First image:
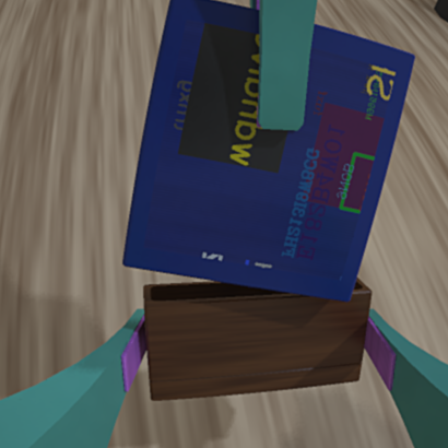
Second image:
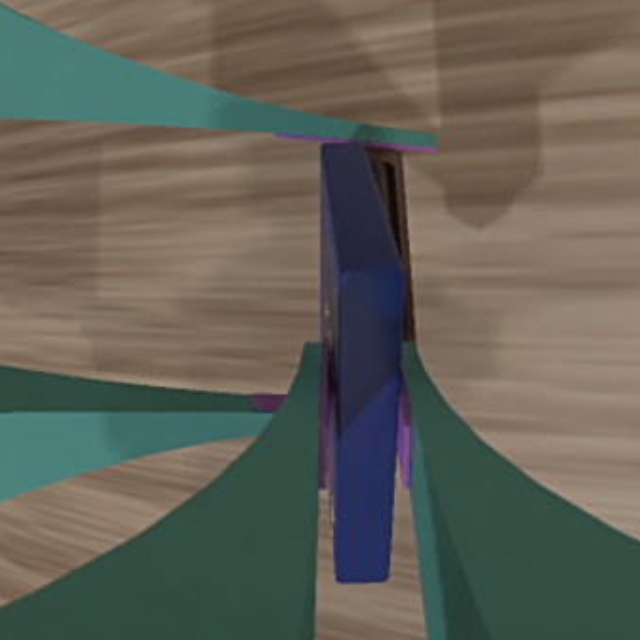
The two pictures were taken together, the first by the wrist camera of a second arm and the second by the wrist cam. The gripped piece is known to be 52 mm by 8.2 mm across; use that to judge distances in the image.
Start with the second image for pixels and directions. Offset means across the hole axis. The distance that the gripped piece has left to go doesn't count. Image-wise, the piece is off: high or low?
High
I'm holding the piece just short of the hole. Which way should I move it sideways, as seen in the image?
Right.
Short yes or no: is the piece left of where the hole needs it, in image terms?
Yes
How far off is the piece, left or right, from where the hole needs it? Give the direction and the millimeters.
9 mm left
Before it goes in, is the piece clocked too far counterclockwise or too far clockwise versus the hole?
clockwise
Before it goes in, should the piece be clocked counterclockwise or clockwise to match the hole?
counterclockwise
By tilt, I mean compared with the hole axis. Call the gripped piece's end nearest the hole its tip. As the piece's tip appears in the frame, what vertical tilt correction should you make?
Tip tilted down
